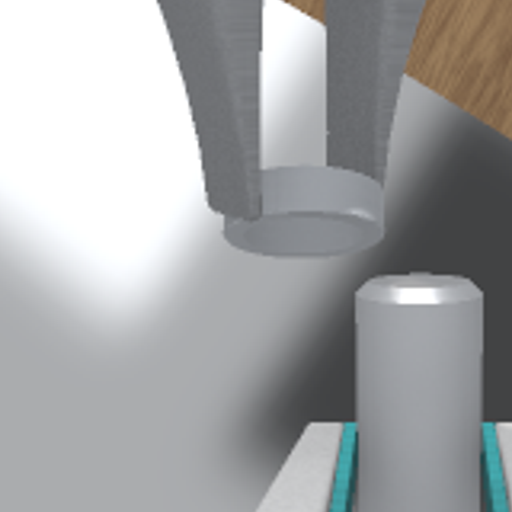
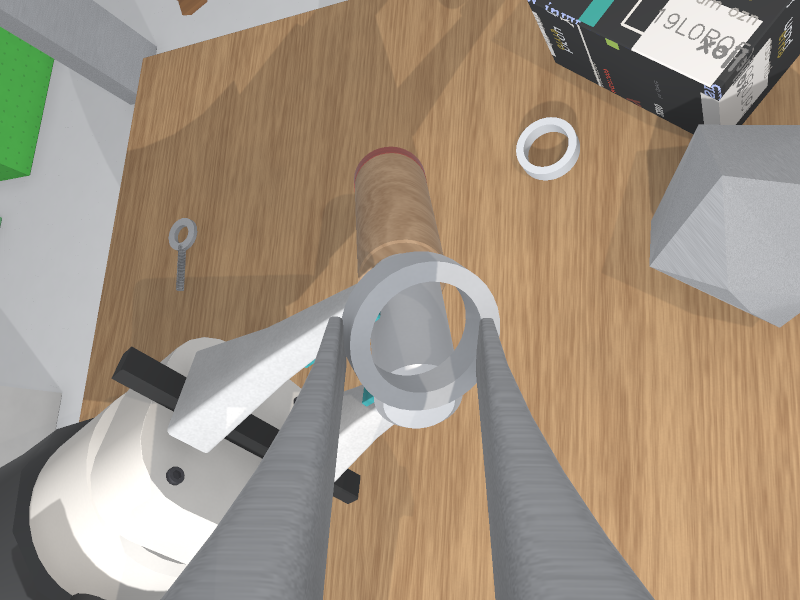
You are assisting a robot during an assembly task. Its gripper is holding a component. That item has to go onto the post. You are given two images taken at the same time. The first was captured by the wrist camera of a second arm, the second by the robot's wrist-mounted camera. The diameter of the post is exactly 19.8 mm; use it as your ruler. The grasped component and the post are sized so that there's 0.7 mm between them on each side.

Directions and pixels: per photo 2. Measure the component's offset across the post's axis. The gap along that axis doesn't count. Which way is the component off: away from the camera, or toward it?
toward
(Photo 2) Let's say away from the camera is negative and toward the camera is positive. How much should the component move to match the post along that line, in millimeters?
-26.7 mm
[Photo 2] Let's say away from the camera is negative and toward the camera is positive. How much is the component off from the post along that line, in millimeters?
+26.7 mm
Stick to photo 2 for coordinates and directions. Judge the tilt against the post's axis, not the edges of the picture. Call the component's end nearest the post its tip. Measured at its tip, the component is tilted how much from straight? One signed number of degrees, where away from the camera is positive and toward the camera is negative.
+16°
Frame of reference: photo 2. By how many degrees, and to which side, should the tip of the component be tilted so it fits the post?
15° to the right
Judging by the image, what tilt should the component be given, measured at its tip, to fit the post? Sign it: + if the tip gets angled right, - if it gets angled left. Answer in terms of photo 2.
15°
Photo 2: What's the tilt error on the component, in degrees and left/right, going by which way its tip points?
15° left
